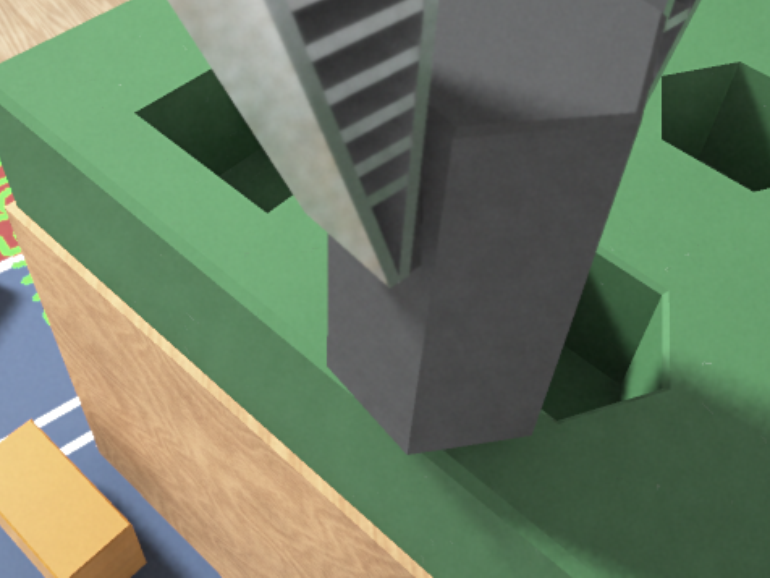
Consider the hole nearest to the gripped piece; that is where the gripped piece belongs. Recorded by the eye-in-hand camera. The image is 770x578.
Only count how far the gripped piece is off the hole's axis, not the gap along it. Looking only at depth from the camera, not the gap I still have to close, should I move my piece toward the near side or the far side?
Toward the far side.
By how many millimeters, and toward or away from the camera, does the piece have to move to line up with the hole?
16 mm away from the camera.
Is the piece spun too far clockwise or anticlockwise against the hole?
clockwise
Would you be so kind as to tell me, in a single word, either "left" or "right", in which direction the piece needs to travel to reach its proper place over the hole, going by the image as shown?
right
